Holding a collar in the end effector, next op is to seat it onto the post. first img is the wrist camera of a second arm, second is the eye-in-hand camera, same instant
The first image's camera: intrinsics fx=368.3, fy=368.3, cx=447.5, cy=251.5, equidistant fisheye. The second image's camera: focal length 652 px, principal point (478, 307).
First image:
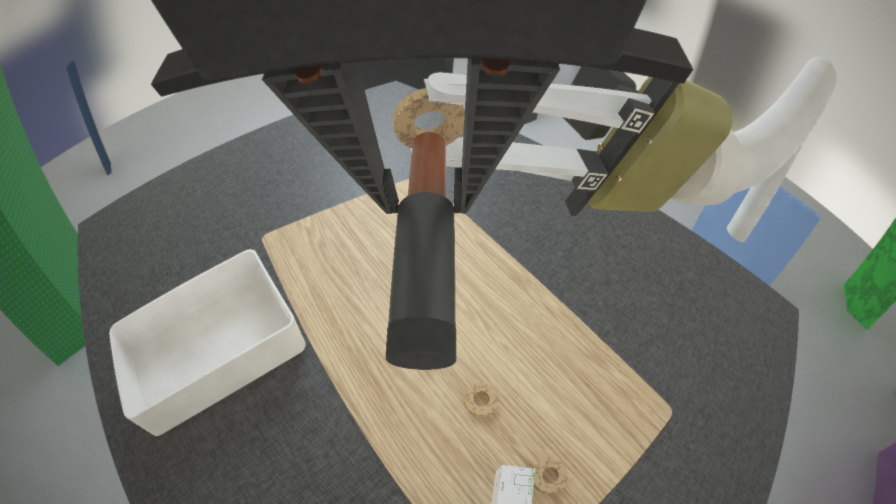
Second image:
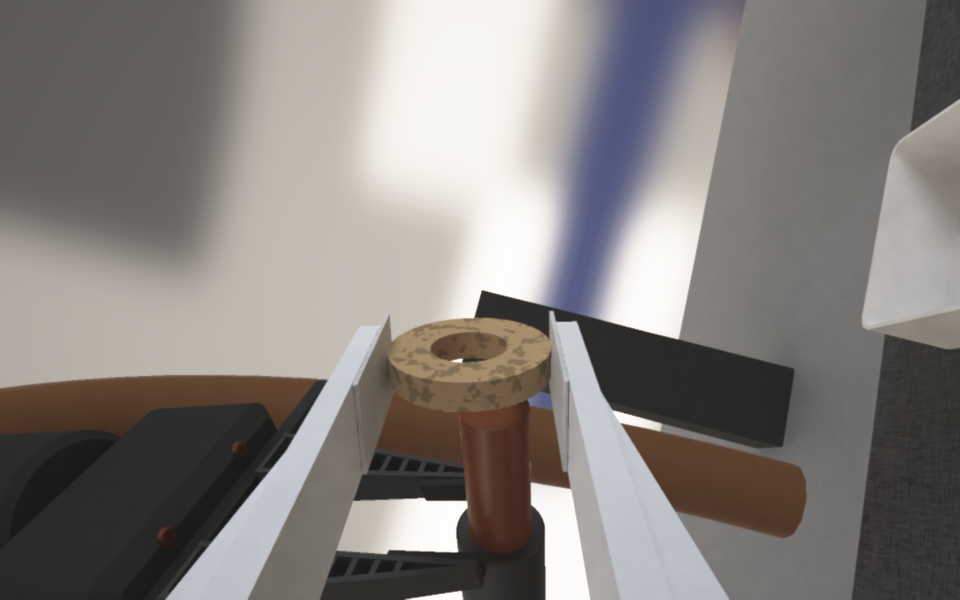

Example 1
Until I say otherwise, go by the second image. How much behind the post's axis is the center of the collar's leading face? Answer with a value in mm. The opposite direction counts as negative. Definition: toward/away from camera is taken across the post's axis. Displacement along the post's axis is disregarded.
+1
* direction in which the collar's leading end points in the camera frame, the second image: [0.03, 0.94, 0.33]
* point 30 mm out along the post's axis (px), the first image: (431, 106)
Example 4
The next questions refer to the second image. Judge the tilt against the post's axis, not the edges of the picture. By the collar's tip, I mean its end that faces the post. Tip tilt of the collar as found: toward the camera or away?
As found, the tip is tilted 11° toward the camera.
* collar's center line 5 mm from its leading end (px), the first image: (429, 118)
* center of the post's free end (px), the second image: (494, 407)
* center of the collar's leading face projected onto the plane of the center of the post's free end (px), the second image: (472, 406)
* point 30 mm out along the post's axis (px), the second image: (487, 286)
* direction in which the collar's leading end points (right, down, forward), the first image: [0.19, 0.86, -0.48]
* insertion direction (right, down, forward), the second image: [0.05, 0.86, 0.50]
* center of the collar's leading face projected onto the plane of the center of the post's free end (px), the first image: (430, 137)
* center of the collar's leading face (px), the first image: (430, 125)
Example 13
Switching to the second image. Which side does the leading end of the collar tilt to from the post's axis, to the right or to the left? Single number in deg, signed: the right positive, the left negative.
-1
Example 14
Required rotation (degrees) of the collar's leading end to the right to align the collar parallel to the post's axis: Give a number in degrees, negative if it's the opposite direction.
+1
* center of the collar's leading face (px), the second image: (470, 373)
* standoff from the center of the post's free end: 9 mm
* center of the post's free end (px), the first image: (429, 144)
